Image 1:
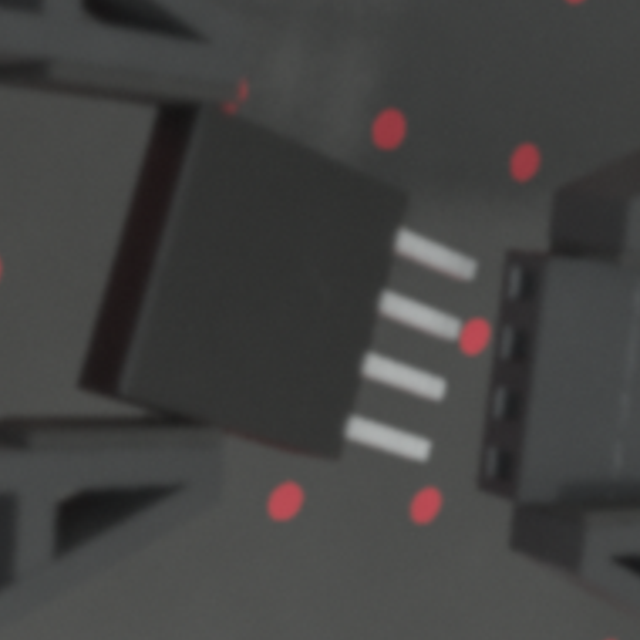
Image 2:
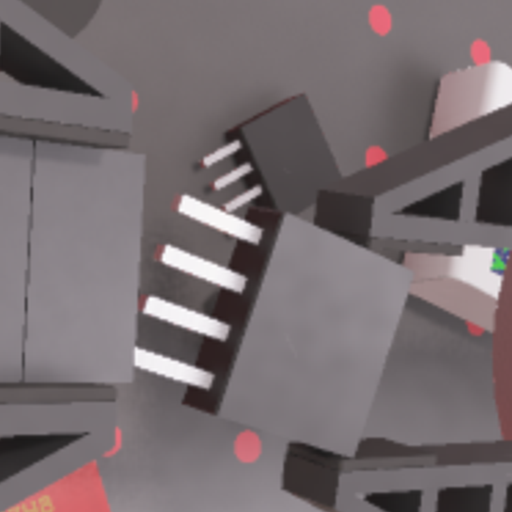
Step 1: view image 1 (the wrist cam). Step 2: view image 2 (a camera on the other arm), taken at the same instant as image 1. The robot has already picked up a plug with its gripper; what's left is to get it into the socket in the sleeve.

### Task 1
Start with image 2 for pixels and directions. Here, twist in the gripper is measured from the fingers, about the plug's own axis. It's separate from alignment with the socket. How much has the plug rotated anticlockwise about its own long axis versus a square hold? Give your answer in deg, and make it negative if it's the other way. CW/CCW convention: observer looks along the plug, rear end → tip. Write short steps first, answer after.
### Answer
Across its tip, its midline runs from (122, 361) to (179, 194)
Square in the fingers, that would run from (122, 361) to (179, 194)
So it's rolled about 0°
=> 0
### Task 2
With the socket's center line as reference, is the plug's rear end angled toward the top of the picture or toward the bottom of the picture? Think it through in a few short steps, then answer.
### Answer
Tip at (151, 277)
30 mm back along its center line: (367, 360)
If it were straight, that would be at (376, 290)
The difference has a component of 70.2 px toward the bottom of the picture
At about 9.07 px/mm, that's 70.2 / 9.07 = 7.7 mm
Its rear end leans asin(7.7 / 30) = 15° that way, so its tip points toward the top of the picture
=> Down
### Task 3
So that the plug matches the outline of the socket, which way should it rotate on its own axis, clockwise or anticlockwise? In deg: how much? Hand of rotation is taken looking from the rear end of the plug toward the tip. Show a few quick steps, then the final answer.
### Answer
Across its tip, its midline runs from (122, 361) to (179, 194)
Matched to the socket, that would run from (127, 362) to (174, 194)
So it's rolled about 6° anticlockwise
=> 6 deg clockwise
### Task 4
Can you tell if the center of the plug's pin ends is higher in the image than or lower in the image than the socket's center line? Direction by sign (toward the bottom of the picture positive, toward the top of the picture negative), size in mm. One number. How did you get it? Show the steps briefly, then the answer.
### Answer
Tip at (151, 277), socket at (122, 267)
Gap along the axis ≈ 5.1 mm
Pushed straight in, it lands at (105, 274)
Its miss has a component of 8.2 px toward the bottom of the picture
Scale that way ≈ 10.88 px/mm
Offset = 8.2 / 10.88 = 0.8 mm
=> +0.8
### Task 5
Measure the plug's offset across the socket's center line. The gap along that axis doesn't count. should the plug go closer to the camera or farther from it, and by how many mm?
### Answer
closer to the camera, 2.6 mm
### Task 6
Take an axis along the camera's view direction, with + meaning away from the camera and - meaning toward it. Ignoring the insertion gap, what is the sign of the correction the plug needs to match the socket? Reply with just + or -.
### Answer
-
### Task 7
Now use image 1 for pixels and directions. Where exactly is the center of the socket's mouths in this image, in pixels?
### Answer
(511, 375)
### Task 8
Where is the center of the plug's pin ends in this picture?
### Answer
(444, 359)
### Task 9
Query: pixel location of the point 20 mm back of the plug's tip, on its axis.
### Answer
(253, 287)
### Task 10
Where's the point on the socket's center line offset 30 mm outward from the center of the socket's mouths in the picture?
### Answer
(196, 371)
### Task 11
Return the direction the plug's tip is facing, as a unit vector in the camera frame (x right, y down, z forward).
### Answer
[0.64, 0.28, 0.72]
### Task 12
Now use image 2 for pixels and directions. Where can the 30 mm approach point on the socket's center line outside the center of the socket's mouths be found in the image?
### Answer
(360, 282)
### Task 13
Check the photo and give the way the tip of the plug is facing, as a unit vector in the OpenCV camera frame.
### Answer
[-0.65, -0.27, -0.71]
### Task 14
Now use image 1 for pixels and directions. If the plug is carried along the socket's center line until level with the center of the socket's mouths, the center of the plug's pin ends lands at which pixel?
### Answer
(491, 360)
